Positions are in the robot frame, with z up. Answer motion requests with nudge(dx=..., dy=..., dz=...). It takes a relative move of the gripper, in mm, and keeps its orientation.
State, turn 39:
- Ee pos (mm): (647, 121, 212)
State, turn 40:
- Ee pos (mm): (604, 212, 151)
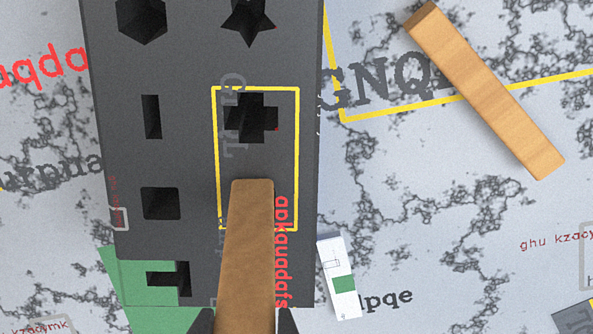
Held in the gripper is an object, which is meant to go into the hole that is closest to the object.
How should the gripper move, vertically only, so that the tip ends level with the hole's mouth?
nudge(dx=0, dy=0, dz=-2)
